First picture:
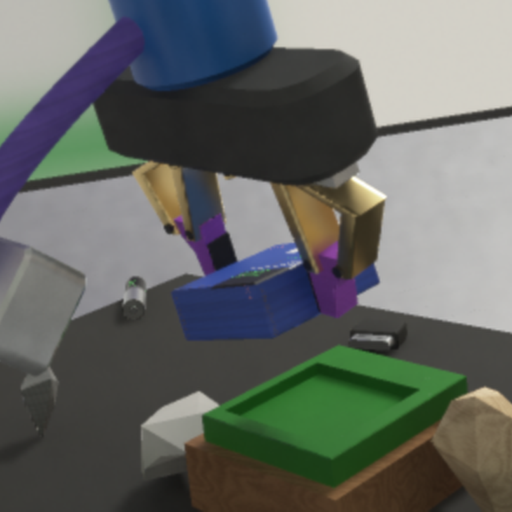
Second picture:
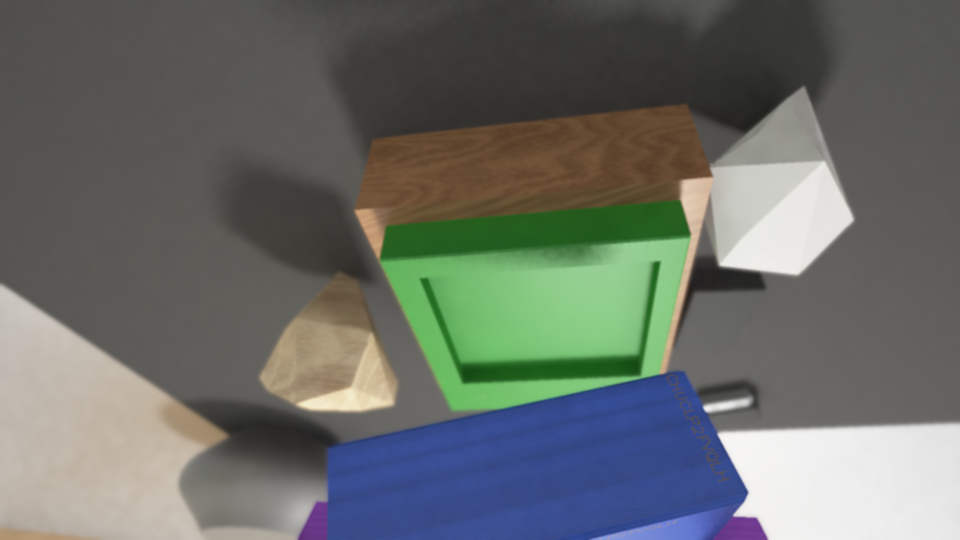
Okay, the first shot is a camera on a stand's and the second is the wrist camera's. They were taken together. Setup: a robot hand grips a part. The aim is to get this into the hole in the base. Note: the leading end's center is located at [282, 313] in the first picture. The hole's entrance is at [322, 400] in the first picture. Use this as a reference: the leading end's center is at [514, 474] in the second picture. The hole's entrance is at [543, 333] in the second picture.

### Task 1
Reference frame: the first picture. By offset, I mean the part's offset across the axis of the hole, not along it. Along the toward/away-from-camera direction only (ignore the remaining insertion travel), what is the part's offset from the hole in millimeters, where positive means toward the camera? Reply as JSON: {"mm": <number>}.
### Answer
{"mm": 20.3}

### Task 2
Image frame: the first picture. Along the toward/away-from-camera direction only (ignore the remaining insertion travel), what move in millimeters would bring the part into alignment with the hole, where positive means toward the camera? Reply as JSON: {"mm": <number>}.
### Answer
{"mm": -20.3}

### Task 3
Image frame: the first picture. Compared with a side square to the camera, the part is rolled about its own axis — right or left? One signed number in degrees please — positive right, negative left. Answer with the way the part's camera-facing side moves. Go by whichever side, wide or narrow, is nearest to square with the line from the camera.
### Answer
36

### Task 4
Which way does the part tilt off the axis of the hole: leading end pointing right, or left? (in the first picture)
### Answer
Right

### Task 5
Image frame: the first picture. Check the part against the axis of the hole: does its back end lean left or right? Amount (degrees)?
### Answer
Left, 11°

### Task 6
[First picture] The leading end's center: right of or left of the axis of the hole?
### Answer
Left

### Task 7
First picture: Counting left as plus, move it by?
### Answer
-11.8 mm

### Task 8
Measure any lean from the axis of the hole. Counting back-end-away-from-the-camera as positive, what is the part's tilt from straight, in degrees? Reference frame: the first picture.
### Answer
8 degrees

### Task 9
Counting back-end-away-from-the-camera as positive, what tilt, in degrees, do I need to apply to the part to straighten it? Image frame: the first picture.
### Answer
-8 degrees

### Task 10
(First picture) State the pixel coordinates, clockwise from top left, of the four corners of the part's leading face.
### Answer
[189, 340], [290, 292], [378, 284], [272, 338]

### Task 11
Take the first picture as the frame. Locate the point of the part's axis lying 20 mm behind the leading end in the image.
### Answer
[266, 263]

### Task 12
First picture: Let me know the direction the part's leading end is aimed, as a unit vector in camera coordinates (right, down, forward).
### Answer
[0.31, 0.95, -0.01]

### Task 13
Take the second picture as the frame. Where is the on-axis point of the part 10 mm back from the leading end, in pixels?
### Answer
[527, 527]

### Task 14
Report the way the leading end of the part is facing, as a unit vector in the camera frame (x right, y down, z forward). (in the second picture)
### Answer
[-0.20, -0.72, 0.67]

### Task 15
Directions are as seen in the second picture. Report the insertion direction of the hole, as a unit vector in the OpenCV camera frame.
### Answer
[0.03, -0.78, 0.62]

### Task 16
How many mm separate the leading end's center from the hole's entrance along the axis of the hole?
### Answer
45.6 mm

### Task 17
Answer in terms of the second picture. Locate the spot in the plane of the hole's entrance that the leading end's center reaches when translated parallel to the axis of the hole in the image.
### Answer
[513, 286]

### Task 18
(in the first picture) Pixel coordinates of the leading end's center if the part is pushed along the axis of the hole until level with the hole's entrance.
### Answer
[295, 424]

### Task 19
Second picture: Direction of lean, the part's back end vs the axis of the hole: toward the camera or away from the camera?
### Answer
Toward

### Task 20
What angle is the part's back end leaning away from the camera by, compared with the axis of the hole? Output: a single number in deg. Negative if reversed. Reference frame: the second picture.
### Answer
-4
